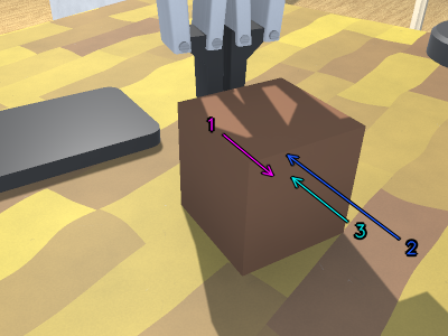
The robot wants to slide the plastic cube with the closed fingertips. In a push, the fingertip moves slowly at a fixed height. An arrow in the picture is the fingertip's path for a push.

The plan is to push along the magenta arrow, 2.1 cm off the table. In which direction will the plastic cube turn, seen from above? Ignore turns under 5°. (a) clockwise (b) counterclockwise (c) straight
a
